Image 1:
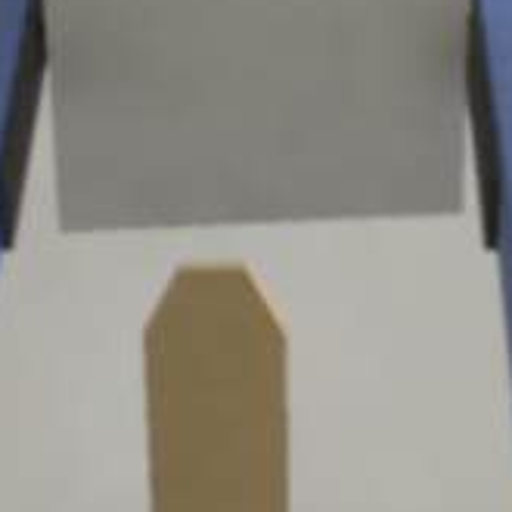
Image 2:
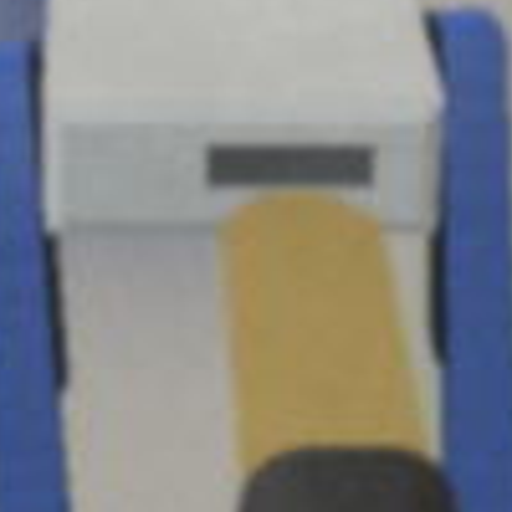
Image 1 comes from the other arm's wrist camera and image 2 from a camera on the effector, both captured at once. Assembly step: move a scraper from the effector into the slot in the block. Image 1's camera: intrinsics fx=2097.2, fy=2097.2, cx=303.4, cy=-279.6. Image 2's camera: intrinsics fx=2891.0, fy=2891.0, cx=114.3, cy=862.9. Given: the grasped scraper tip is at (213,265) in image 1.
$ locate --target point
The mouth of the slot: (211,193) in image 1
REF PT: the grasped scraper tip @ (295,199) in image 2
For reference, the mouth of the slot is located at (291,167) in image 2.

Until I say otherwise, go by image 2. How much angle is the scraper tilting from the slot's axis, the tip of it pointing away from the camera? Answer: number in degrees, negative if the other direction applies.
0
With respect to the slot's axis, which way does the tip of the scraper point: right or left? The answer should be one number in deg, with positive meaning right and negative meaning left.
0
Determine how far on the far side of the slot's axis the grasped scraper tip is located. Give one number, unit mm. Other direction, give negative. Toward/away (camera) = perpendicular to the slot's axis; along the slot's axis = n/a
0.0
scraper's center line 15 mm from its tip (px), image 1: (216,391)
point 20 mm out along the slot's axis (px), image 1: (215,365)
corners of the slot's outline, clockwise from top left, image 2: (208,146), (375,146), (373,187), (207,187)
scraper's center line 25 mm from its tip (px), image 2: (312,310)
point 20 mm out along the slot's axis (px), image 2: (303,249)
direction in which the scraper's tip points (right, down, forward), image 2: [0.00, -0.55, 0.83]
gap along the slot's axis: 8.1 mm
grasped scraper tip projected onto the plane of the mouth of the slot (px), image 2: (291,167)
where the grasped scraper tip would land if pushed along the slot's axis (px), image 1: (211,193)
